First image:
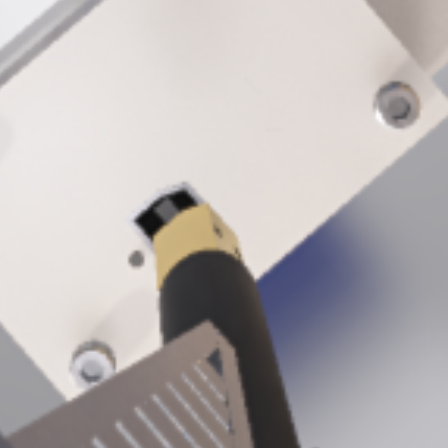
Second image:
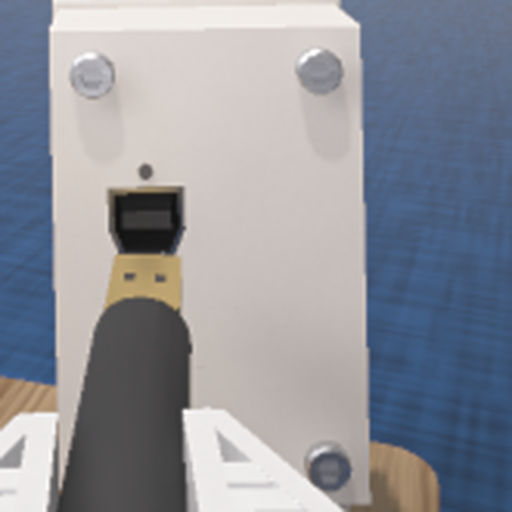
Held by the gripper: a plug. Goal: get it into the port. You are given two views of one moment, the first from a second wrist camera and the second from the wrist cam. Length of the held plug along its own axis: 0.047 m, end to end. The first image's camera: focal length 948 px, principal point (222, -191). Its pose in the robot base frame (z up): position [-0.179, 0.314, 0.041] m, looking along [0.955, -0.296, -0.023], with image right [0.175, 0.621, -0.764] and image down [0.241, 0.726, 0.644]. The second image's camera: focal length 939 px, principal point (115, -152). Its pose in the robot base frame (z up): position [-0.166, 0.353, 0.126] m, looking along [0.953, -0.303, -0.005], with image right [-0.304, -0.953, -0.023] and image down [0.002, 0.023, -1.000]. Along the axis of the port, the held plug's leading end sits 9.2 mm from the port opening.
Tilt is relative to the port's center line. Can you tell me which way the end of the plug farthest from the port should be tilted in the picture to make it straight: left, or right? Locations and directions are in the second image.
Right
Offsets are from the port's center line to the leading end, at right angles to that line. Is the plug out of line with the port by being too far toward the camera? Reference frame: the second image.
No
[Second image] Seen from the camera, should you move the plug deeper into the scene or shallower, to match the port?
Shallower
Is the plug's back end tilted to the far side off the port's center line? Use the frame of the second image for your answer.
Yes
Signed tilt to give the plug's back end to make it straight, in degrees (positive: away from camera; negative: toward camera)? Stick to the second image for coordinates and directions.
-2°
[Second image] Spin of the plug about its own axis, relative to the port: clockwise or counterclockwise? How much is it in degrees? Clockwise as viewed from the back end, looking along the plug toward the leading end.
0 degrees
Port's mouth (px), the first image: (176, 224)
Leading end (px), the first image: (198, 239)
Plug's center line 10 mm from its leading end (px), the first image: (206, 284)
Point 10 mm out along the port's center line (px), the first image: (175, 262)
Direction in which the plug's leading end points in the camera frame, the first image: [-0.11, -0.04, 0.99]
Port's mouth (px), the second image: (146, 222)
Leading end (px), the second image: (148, 284)
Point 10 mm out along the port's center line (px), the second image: (148, 256)
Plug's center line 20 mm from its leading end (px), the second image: (137, 386)
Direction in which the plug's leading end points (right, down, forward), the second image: [0.09, -0.04, 0.99]
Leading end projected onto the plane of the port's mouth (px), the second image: (147, 250)
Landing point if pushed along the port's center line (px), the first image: (198, 206)
